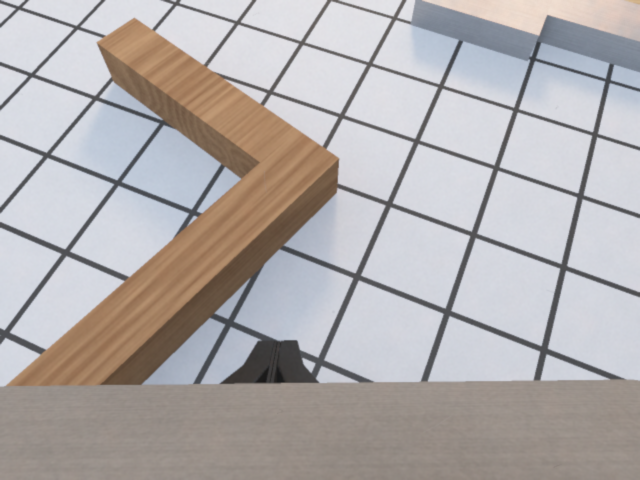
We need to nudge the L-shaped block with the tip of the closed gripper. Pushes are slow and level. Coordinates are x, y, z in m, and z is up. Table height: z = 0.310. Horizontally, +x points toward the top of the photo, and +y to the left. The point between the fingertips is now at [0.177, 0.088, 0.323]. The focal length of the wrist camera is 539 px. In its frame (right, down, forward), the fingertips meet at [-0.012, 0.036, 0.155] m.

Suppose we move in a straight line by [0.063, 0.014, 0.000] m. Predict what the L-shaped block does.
It slides, and turns counterclockwise by about 10° (seen from above).

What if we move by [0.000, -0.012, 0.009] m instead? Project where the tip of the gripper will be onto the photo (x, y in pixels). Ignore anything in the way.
[320, 356]
